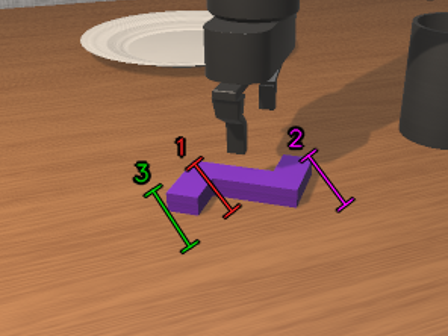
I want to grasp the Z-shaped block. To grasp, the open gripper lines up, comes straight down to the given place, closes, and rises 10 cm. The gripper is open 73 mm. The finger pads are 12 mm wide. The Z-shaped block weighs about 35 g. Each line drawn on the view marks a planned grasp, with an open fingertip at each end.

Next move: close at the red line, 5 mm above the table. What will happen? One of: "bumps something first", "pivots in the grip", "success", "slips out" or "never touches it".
success
